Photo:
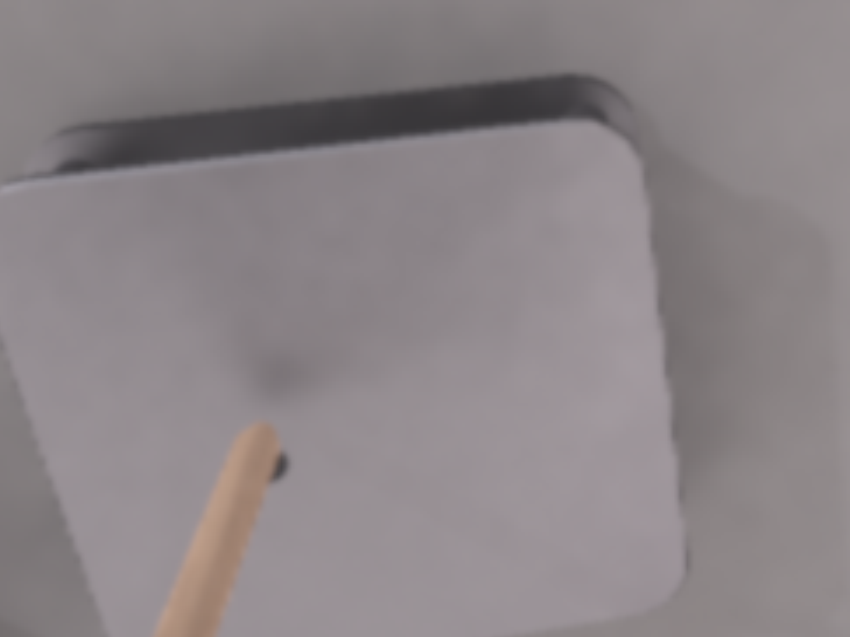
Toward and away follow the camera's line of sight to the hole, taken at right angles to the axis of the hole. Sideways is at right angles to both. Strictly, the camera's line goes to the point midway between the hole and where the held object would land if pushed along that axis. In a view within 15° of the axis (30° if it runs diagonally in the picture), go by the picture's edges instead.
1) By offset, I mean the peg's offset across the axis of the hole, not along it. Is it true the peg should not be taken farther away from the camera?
No
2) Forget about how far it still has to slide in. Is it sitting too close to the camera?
Yes
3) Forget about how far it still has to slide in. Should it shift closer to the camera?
No
